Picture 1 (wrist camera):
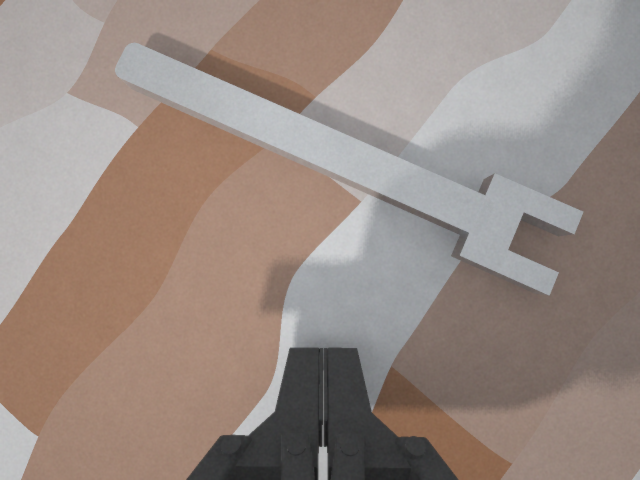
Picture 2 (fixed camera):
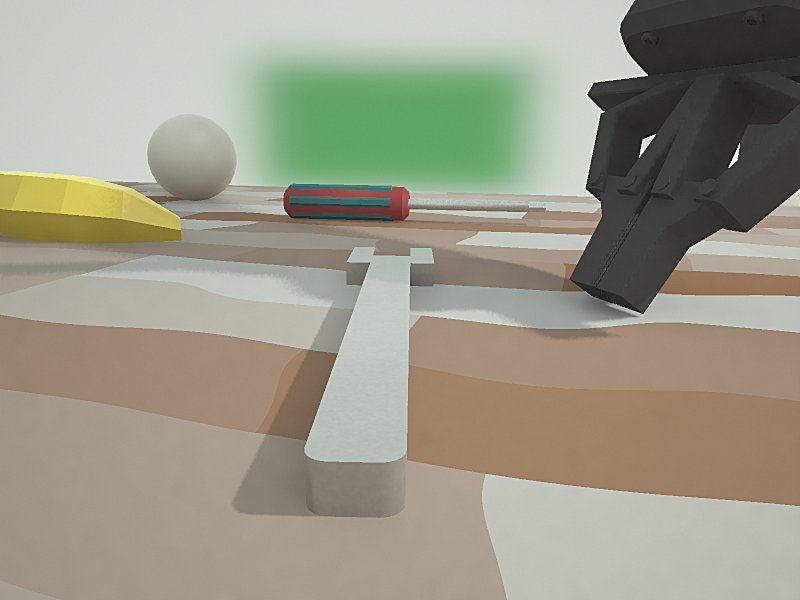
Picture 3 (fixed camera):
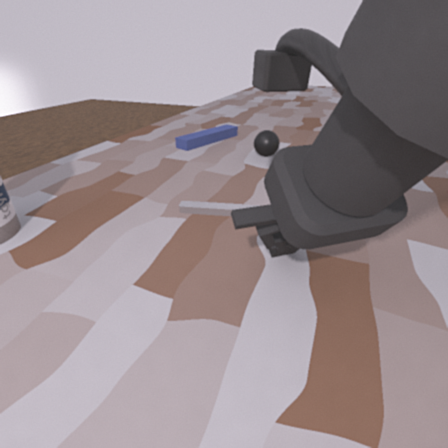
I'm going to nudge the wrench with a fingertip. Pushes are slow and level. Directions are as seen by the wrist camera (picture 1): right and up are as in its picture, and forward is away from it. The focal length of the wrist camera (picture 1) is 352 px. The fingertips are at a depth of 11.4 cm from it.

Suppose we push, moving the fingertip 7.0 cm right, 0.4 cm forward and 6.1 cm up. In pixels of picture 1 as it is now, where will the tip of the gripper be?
(532, 174)

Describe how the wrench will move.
It slides, and turns counterclockwise by about 25° (seen from above).
